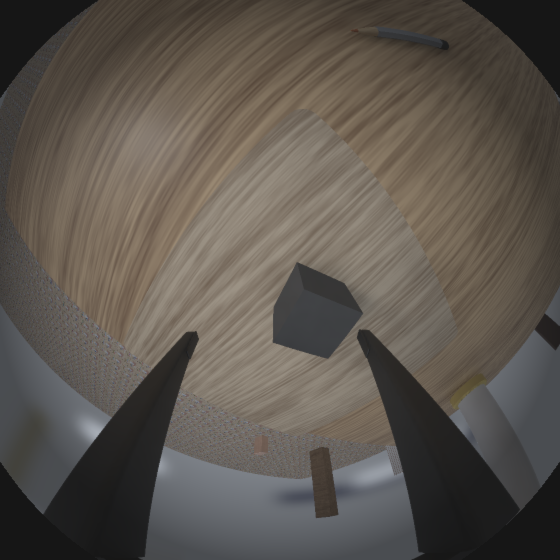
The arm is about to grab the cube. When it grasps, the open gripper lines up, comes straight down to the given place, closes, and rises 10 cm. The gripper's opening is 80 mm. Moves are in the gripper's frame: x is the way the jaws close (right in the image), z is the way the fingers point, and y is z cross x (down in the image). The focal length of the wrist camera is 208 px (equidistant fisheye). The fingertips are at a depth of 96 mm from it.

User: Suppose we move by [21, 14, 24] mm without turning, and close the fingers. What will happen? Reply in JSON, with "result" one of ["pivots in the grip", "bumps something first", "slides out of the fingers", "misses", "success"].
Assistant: {"result": "success"}

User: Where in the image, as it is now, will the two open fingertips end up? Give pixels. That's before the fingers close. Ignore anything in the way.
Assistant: [246, 328] and [371, 324]

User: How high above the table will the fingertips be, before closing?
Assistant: 31 mm
